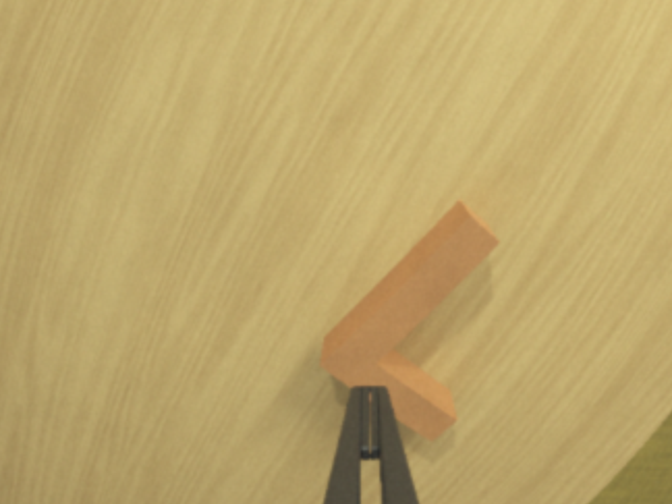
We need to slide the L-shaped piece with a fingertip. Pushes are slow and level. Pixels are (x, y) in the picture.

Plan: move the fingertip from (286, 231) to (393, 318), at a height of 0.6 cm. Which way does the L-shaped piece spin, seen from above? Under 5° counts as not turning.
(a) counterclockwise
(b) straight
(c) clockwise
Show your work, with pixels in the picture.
In the picture, it goes mostly right.
The center of mass is at (404, 331). Projected to the push's height, it's at (403, 326).
The push's line passes through the center of mass.
Pushing right, through the center of mass, slides it with almost no turn.
Answer: b
